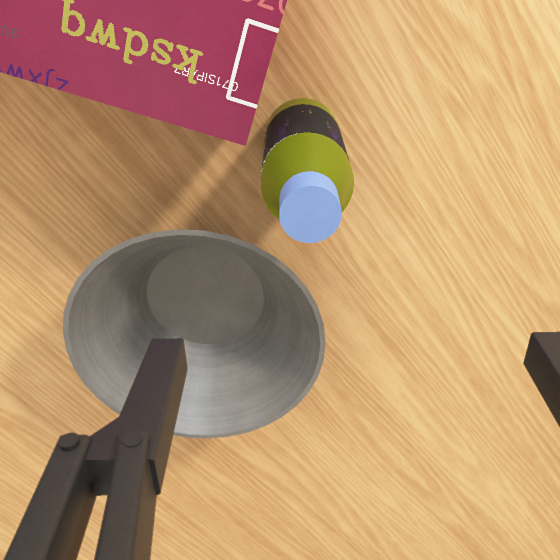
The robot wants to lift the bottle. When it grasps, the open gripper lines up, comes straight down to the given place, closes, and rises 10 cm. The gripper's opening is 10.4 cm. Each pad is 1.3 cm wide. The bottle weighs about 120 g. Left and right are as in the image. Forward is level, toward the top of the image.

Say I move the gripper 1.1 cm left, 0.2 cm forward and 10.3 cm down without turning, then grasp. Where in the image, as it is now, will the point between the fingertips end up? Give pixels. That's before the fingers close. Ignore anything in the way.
(306, 208)

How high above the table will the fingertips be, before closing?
10.9 cm

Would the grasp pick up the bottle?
Yes

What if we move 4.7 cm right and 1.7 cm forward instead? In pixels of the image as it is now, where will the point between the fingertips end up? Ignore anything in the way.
(524, 304)

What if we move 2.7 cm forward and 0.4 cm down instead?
(360, 267)
